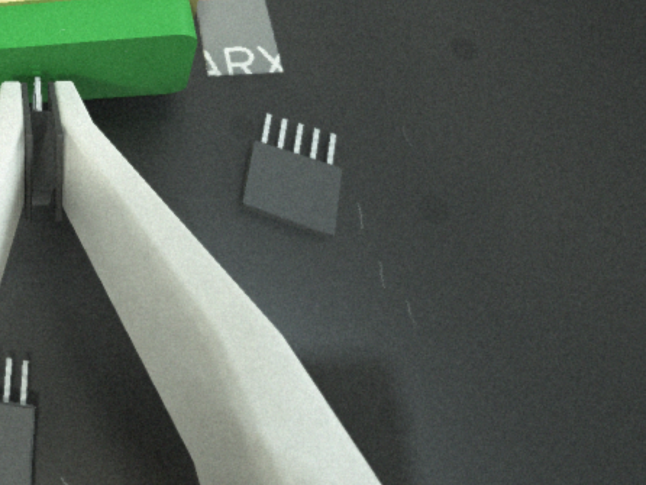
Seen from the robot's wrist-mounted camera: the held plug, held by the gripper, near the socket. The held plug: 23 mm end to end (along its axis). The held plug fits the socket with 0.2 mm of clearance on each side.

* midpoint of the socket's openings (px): (37, 77)
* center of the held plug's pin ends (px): (35, 89)
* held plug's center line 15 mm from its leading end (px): (39, 159)
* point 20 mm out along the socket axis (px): (42, 169)
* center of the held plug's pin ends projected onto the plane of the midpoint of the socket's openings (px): (35, 76)
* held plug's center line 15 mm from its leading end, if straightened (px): (39, 159)

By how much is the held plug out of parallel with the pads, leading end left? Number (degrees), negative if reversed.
0

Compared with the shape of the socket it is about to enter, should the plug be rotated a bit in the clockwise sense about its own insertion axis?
No

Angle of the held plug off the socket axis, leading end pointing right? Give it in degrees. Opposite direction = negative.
0
